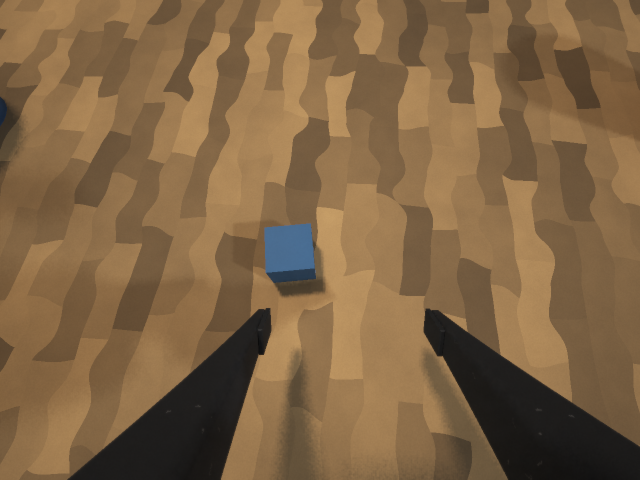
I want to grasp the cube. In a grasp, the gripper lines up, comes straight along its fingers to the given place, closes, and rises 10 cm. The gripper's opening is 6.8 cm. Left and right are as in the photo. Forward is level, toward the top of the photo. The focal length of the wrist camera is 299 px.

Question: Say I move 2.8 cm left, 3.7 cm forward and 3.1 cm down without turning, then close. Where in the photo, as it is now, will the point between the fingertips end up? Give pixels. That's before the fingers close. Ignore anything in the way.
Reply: (294, 258)

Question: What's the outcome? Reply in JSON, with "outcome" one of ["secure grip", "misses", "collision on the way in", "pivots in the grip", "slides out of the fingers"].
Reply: {"outcome": "secure grip"}

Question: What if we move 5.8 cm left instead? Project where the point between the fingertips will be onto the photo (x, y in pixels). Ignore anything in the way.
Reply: (217, 319)

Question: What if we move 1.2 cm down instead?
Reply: (345, 321)

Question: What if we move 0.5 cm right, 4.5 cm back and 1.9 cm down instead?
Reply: (357, 426)

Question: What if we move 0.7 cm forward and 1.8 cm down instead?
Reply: (344, 309)

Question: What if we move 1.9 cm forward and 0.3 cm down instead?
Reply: (345, 279)

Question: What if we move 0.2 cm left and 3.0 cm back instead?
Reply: (344, 394)
